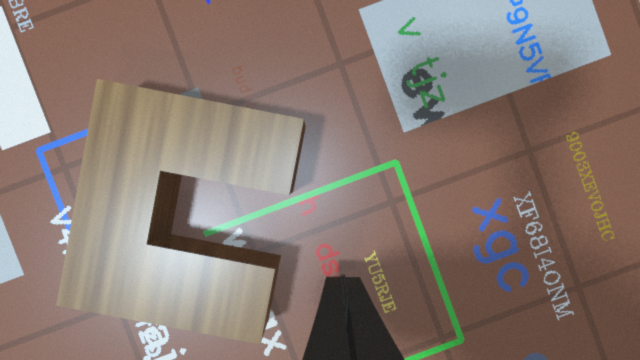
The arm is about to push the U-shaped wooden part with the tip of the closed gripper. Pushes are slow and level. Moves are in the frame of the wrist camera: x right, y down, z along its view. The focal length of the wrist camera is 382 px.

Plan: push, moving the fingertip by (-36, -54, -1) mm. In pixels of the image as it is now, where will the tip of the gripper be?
(246, 143)

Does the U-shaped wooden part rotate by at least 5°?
Yes.

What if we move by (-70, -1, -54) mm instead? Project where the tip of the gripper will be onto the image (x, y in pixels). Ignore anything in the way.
(51, 351)

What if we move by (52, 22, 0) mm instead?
(482, 347)

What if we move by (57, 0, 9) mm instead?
(485, 281)
